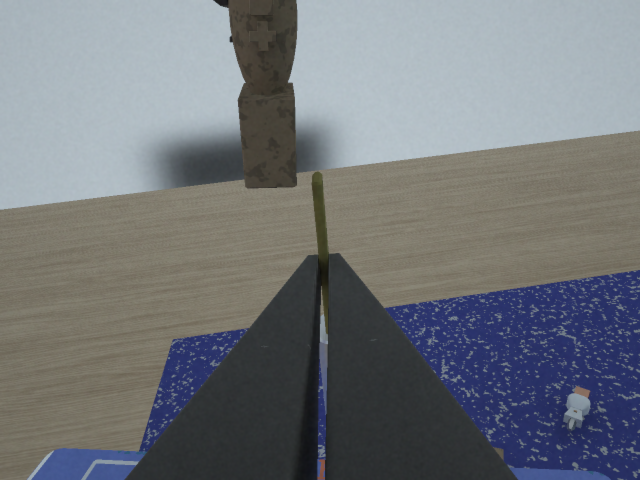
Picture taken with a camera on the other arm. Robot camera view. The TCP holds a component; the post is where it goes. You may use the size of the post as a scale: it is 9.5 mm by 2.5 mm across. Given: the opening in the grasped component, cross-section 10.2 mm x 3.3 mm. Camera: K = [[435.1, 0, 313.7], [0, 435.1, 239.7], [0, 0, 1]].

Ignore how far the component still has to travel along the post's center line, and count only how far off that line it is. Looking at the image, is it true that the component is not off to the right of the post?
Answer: Yes
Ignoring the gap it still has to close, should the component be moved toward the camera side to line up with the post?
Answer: No
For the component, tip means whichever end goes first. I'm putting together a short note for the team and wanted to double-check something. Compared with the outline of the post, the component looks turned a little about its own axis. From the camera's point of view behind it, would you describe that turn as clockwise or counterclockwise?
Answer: Counterclockwise
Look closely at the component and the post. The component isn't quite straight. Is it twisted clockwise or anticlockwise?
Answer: anticlockwise
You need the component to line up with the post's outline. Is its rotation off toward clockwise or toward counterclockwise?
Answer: It's off toward counterclockwise.
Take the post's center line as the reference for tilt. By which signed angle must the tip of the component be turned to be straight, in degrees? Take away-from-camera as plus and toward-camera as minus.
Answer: -4.6°
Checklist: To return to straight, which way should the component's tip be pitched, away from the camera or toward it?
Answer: The tip should be pitched 4.6° toward the camera.
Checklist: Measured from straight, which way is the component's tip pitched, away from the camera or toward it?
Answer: The tip is pitched 4.6° away from the camera.
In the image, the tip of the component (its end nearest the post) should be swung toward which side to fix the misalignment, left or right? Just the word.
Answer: right
